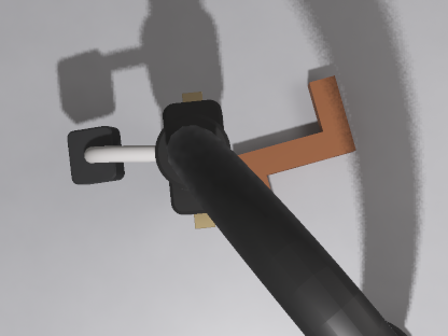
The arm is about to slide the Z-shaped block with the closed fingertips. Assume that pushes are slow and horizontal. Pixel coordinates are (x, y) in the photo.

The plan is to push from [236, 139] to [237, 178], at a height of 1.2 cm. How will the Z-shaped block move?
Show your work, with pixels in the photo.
In the photo, it goes mostly down.
The center of mass is at [294, 154].
The push's line passes left of the center of mass.
Pushing down, left of the center of mass, turns it counterclockwise.
Answer: It slides, and turns counterclockwise by about 20° (seen from above).
